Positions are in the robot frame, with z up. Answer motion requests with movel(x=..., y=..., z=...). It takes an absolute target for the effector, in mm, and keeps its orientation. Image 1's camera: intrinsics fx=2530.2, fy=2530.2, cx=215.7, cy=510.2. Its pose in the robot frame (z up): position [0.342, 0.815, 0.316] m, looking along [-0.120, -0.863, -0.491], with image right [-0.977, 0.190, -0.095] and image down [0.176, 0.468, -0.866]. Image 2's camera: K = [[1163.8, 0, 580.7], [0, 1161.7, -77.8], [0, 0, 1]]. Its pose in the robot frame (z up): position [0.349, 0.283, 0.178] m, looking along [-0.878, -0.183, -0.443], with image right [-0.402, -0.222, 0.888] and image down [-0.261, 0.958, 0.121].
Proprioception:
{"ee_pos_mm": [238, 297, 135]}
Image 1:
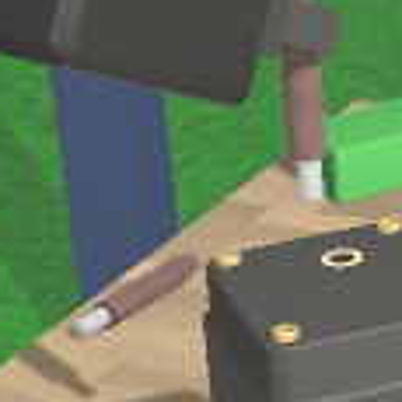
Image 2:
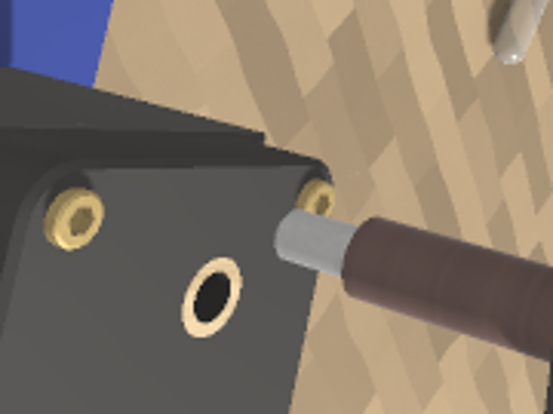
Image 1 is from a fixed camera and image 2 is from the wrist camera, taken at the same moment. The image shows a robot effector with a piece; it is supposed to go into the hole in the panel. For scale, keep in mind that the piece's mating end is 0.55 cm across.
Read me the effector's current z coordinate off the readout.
135 mm
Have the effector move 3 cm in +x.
movel(x=268, y=297, z=135)
